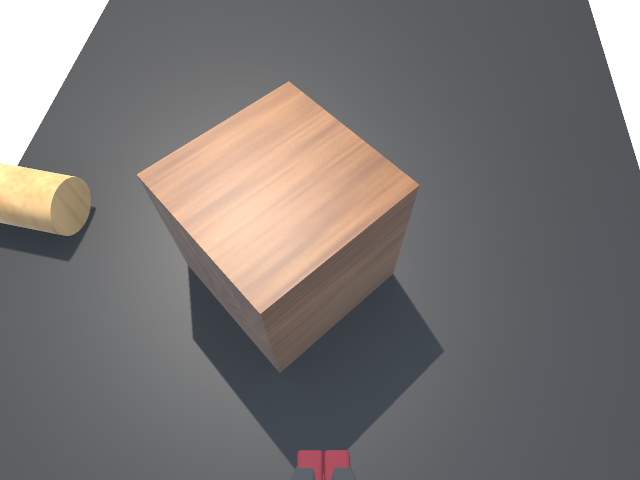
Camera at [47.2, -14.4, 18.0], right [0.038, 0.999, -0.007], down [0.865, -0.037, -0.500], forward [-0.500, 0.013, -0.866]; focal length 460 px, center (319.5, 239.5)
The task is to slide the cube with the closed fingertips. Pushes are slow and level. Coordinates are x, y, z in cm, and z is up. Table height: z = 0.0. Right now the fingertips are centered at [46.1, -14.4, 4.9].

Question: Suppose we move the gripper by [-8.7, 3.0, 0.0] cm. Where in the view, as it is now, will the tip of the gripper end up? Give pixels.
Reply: [398, 184]

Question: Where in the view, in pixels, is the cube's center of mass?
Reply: [284, 231]

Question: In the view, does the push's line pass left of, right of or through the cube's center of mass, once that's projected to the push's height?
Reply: Right of it

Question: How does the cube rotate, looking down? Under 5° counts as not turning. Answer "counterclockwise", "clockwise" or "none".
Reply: counterclockwise

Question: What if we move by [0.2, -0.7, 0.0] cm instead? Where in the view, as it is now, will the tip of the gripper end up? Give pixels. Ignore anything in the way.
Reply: [294, 468]

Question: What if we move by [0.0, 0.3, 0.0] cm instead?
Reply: [333, 458]
